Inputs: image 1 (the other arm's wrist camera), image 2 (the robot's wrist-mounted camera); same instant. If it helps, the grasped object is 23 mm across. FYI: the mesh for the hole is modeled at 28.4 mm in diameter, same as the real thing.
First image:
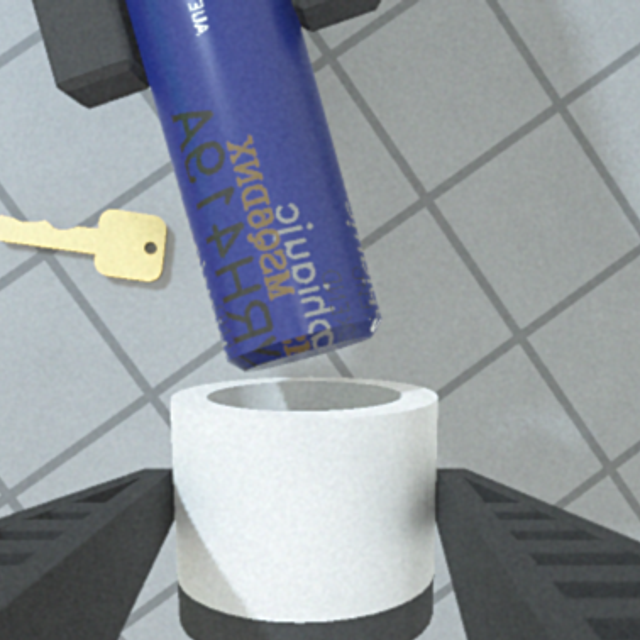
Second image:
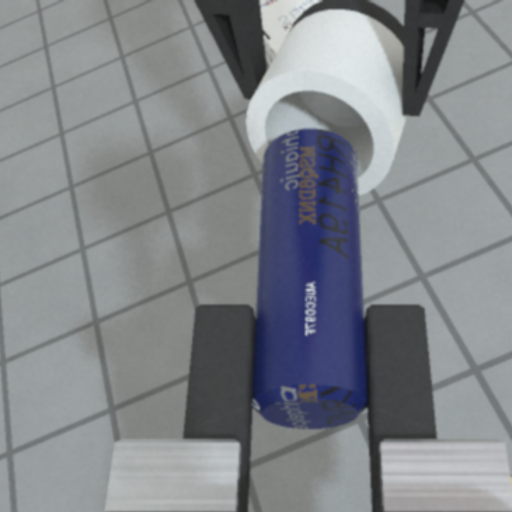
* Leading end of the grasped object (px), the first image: (308,354)
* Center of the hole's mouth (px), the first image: (305,394)
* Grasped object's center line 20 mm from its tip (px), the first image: (271,220)
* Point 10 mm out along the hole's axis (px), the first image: (304,325)
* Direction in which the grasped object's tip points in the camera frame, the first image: [0.27, 0.96, 0.02]
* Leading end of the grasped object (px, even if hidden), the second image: (310,157)
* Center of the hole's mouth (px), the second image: (318,141)
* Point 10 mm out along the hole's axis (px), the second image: (307,168)
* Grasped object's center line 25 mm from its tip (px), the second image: (310,241)
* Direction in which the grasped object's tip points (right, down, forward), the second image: [0.00, -0.90, 0.44]
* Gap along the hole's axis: 0.006 m
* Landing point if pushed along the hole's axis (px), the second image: (316,142)
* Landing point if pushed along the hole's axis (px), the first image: (309,394)

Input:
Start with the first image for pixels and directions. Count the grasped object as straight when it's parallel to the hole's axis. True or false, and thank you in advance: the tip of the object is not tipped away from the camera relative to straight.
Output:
True

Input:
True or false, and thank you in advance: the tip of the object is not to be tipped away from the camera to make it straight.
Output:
False

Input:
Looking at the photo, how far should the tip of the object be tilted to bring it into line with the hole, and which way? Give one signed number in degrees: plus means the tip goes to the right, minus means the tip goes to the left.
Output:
-15°

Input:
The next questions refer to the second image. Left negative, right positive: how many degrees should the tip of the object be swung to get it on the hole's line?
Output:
18°

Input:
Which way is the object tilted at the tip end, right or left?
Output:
Left
